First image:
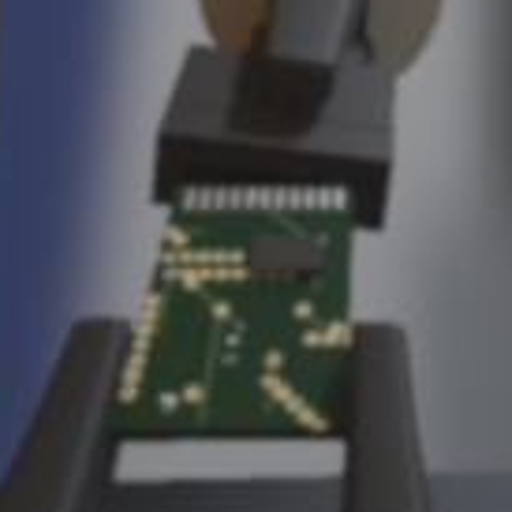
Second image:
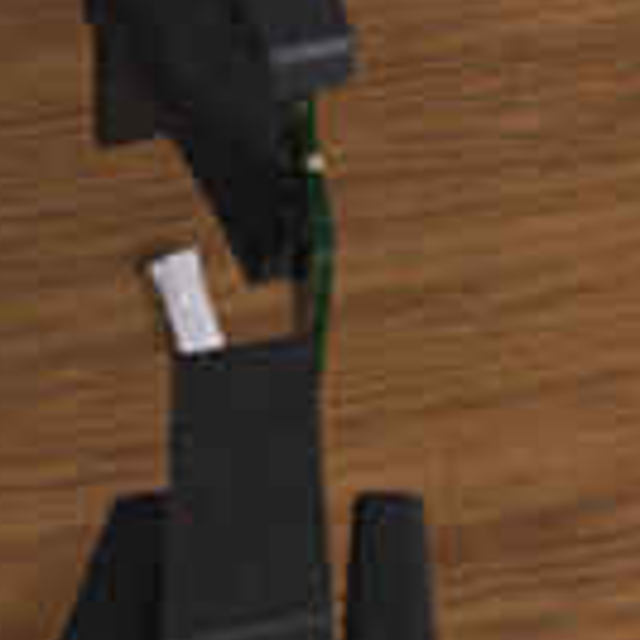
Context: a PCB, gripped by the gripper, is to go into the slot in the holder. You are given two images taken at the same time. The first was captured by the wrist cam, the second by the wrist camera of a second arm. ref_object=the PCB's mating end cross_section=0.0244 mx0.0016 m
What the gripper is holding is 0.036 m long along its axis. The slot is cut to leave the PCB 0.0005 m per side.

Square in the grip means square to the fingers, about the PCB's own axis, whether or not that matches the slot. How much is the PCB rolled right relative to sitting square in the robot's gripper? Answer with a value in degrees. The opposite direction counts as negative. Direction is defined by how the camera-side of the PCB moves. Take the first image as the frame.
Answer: 0

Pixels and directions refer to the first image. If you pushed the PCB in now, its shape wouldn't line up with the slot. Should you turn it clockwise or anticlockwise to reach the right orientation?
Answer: Turn it clockwise.

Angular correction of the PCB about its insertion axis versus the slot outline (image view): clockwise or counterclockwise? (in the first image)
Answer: clockwise

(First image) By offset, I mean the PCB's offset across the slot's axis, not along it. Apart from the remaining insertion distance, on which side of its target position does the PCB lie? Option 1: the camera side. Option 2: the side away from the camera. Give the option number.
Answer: 1

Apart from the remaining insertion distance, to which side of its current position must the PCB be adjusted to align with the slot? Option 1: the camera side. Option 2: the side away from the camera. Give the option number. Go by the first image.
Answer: 2
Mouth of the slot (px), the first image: (270, 182)
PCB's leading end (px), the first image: (265, 192)
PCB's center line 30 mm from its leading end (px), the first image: (235, 385)
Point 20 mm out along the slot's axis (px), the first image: (250, 287)
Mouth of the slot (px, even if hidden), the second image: (257, 468)
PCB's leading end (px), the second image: (316, 366)
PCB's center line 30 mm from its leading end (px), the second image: (296, 140)
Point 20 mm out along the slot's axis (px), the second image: (252, 289)
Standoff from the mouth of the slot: 9.8 mm
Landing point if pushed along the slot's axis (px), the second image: (322, 458)
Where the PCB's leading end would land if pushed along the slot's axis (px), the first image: (274, 146)

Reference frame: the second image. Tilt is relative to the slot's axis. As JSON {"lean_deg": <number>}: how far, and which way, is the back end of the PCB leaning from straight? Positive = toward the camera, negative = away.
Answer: {"lean_deg": 2}
